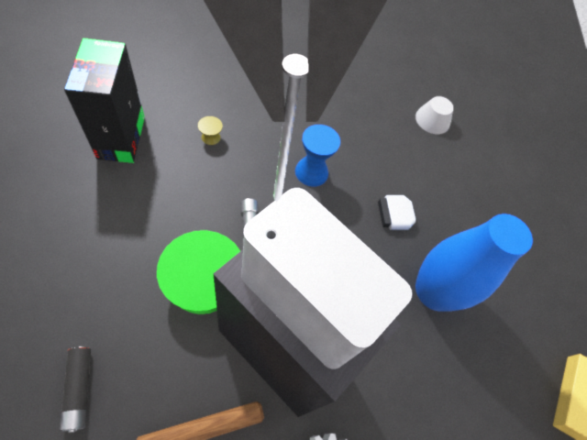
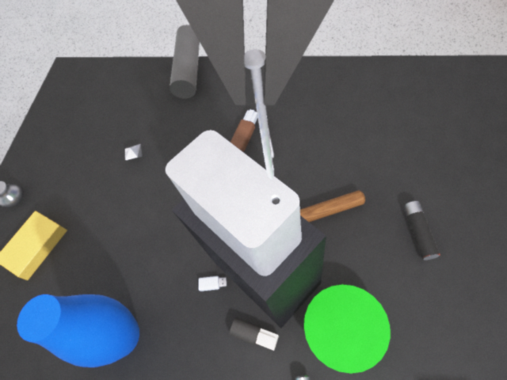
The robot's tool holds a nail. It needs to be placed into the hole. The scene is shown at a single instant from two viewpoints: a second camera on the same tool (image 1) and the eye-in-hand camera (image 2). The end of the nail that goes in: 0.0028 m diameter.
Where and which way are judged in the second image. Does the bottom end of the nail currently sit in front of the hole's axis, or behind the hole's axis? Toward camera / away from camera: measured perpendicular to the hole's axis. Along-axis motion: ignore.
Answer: In front
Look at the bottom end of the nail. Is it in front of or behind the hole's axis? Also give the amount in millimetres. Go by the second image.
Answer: 1.6 mm in front
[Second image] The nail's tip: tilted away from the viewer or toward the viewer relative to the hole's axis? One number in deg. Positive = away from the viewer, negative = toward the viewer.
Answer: -0.9
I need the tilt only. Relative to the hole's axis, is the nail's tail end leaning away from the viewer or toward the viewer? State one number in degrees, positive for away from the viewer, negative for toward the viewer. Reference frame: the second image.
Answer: 0.9
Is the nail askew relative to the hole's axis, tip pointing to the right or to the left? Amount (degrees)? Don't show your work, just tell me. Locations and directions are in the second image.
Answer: 1.4° left
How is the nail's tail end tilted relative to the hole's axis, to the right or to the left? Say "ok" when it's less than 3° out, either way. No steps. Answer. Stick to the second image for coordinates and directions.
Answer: ok
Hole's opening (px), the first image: (271, 234)
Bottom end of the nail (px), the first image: (276, 202)
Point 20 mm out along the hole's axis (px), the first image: (276, 209)
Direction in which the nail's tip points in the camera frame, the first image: [-0.11, 0.44, 0.89]
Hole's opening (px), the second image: (275, 200)
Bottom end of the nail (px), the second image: (271, 179)
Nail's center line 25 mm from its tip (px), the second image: (266, 143)
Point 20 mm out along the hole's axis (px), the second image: (271, 178)
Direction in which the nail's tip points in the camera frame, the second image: [0.11, 0.46, 0.88]
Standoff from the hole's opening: 22.4 mm
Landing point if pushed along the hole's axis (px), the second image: (276, 203)
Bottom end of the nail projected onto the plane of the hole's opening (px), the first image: (271, 230)
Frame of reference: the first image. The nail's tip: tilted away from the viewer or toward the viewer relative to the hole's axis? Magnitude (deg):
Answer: 1.3° away
